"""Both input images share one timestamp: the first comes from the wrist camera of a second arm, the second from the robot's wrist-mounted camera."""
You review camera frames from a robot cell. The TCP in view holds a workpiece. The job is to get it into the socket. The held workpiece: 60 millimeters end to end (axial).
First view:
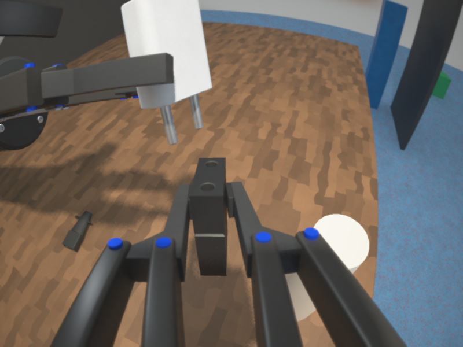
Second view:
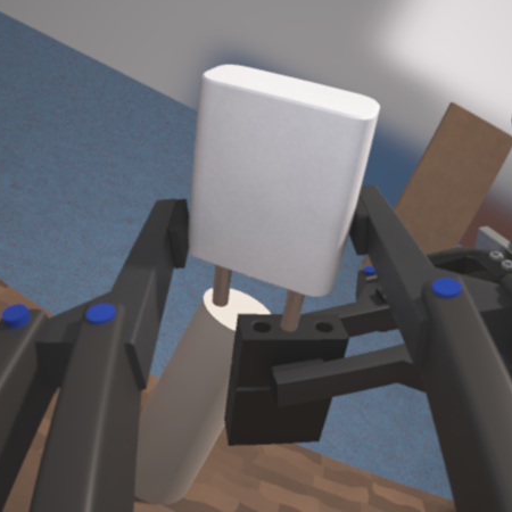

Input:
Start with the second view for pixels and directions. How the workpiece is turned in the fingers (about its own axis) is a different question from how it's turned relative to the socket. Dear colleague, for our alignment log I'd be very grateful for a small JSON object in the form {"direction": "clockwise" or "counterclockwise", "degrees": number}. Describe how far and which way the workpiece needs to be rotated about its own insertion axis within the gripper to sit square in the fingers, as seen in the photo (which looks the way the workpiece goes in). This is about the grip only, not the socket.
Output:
{"direction": "counterclockwise", "degrees": 23}
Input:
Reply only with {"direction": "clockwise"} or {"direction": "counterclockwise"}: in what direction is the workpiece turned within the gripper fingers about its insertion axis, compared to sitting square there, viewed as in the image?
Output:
{"direction": "clockwise"}
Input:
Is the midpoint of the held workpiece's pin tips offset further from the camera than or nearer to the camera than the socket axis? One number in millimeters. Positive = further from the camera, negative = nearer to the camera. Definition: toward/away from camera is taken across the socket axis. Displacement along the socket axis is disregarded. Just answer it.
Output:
-14.6
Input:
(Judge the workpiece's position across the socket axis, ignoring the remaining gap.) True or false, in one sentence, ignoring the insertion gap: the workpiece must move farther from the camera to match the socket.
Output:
True, it must move farther from the camera.
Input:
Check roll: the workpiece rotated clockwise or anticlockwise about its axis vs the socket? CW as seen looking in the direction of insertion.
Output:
clockwise
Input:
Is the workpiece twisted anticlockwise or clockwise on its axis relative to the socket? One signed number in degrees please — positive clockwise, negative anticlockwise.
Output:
29
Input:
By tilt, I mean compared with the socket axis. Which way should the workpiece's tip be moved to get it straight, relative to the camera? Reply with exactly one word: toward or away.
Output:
toward
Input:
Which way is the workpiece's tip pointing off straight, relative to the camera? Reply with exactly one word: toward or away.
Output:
away
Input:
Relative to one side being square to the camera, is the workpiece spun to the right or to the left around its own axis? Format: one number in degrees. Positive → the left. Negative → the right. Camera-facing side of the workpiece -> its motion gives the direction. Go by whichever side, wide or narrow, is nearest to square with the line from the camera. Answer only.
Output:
15
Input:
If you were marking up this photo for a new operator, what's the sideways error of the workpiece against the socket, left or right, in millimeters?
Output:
Left, 11.1 mm
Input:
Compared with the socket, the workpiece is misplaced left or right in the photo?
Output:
Left
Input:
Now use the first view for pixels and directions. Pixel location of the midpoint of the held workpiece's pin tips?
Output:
(186, 135)
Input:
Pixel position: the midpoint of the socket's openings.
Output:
(209, 174)
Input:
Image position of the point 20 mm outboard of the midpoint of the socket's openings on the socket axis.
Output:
(206, 128)
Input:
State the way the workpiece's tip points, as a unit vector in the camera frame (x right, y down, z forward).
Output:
[0.14, 0.87, 0.46]
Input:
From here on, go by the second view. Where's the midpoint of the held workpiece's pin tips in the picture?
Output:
(253, 315)
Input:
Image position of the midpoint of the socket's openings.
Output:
(293, 326)
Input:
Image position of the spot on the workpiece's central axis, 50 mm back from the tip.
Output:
(282, 134)
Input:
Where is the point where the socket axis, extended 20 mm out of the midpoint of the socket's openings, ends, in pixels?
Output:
(304, 268)
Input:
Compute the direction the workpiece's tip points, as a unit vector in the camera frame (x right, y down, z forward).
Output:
[-0.16, 0.89, 0.43]
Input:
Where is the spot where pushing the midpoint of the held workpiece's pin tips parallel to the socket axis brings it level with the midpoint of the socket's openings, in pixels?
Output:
(248, 350)
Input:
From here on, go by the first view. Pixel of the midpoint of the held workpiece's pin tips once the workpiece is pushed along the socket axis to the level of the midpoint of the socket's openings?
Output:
(189, 158)
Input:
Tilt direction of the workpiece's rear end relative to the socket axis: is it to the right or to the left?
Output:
left
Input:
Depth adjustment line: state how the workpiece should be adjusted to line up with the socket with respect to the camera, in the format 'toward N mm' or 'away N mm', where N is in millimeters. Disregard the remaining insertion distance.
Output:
toward 16.3 mm
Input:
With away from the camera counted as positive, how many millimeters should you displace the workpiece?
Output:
-16.3 mm
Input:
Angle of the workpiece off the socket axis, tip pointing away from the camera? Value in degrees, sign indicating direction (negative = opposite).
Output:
-3
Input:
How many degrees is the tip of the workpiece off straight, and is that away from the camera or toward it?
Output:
3°, toward the camera
